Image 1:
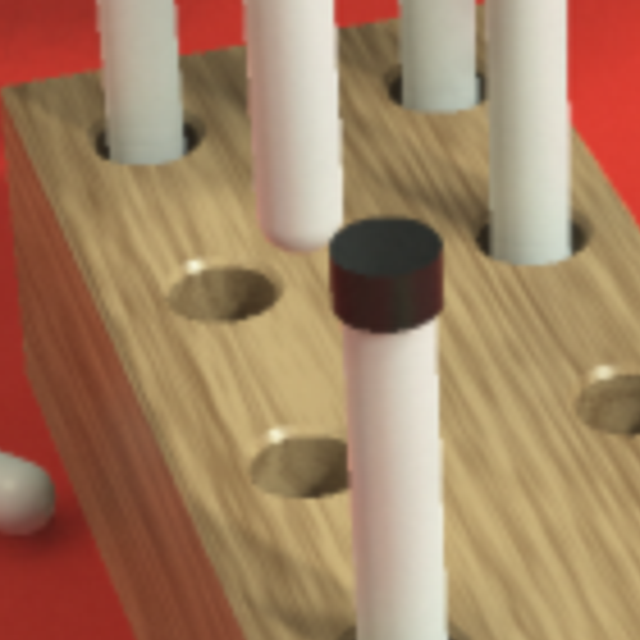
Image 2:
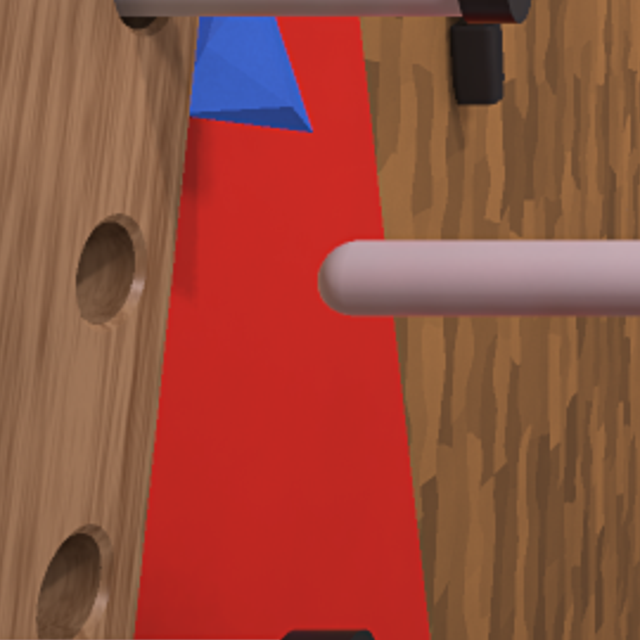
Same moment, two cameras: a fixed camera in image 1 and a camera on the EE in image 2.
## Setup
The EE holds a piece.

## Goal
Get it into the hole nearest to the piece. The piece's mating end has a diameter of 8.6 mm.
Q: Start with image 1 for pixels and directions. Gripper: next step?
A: It's lined up and straight, so slide it straight in.
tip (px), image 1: [302, 247]
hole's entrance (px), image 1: [306, 460]
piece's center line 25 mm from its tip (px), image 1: [289, 24]
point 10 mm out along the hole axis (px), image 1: [302, 378]
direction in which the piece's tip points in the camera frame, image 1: [0.05, 0.82, 0.57]
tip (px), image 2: [321, 277]
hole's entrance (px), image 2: [113, 272]
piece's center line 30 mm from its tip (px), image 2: [578, 278]
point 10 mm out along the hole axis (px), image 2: [198, 272]
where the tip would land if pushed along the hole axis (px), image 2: [108, 277]
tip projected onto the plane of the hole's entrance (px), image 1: [313, 456]
